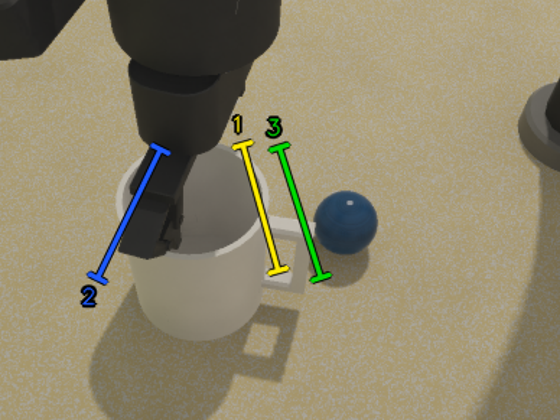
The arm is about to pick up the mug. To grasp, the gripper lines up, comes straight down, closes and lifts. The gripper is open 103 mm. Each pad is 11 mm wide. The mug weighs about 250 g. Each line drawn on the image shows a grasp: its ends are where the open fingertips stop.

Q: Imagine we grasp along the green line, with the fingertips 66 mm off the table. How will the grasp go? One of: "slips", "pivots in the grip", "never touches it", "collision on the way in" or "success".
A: success
